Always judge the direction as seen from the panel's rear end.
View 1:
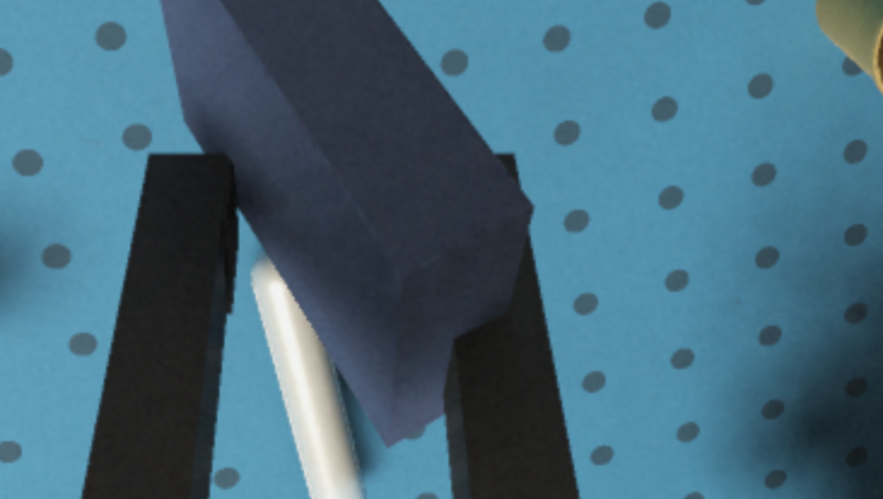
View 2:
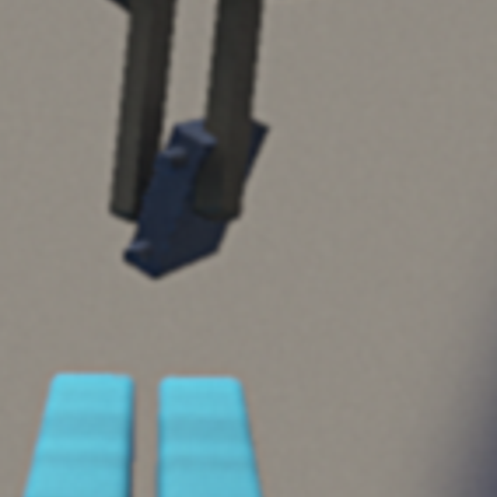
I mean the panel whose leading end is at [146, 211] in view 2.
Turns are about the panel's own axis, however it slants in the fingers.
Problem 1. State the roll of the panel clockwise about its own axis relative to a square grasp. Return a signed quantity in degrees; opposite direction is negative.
-31
